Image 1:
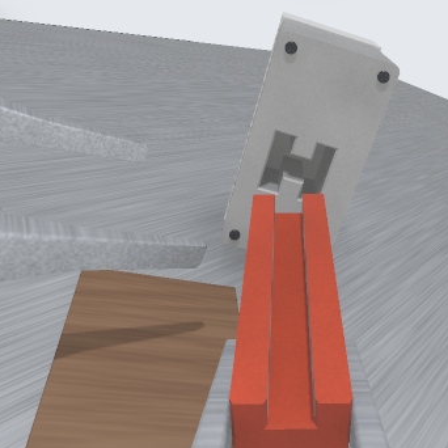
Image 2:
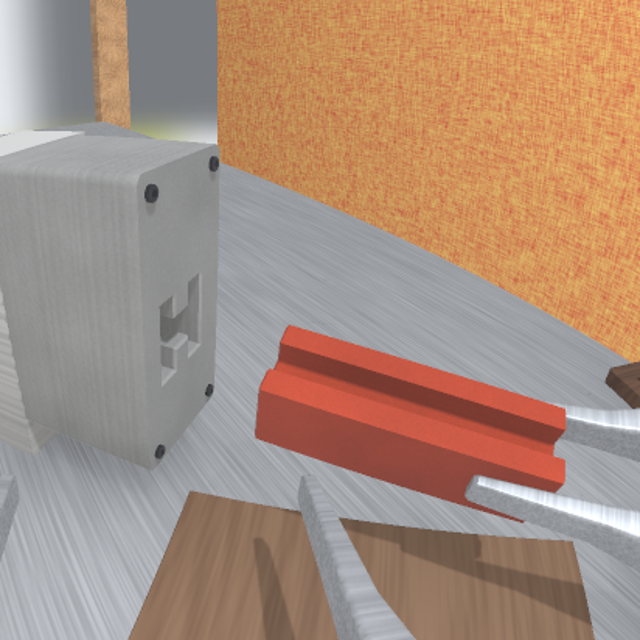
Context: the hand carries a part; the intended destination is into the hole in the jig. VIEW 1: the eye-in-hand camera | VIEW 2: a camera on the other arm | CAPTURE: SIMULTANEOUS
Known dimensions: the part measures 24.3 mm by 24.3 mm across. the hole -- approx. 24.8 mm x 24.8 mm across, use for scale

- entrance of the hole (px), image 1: x=297, y=169
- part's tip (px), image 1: x=288, y=223
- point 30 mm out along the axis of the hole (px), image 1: x=298, y=199
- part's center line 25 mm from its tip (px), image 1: x=289, y=265
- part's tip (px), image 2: x=270, y=381
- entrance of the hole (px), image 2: x=182, y=327
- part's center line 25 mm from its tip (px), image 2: x=353, y=408
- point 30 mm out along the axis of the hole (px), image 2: x=278, y=351
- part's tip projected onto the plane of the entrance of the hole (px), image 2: x=182, y=357
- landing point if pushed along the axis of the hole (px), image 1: x=288, y=191
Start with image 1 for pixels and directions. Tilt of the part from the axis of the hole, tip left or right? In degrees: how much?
0 degrees
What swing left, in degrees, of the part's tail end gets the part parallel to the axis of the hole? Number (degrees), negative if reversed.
0
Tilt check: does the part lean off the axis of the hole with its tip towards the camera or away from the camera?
towards
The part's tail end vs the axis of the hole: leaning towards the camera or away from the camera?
away
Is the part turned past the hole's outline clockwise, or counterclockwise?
counterclockwise
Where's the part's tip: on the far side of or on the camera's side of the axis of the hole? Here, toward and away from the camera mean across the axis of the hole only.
far side
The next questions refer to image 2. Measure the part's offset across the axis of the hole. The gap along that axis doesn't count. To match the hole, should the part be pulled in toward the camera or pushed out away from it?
Pulled in
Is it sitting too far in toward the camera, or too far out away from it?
Too far out away from it
